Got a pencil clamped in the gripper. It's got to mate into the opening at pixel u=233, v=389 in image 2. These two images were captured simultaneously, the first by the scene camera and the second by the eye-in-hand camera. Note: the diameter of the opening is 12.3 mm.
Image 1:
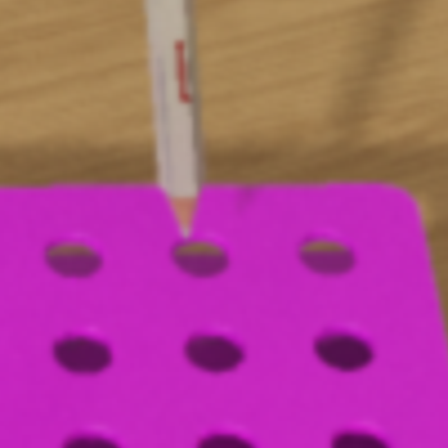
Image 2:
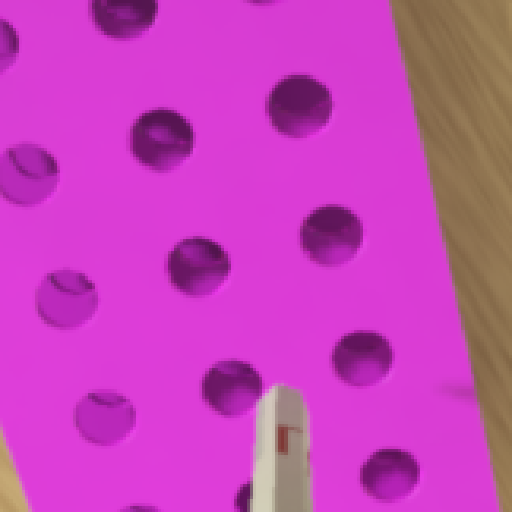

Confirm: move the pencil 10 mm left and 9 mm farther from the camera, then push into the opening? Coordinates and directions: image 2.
Not yet. Tilt the pencil's rear end 8° farther from the camera, pivoting on its leading end. Then make that move, and slide it straight in.
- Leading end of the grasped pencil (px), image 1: [186, 235]
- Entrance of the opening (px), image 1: [214, 349]
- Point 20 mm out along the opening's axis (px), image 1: [223, 279]
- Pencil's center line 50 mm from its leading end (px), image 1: [173, 48]
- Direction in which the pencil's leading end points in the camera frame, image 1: [0.06, 0.78, 0.62]
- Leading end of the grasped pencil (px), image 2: [282, 387]
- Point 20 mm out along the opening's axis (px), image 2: [230, 429]
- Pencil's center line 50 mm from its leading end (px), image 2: [282, 469]
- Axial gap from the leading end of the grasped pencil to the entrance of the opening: 21 mm
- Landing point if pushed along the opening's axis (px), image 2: [282, 347]
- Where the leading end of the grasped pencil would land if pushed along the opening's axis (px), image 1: [178, 307]
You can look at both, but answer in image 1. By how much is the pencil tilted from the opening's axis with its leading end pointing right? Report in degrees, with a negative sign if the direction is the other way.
+8
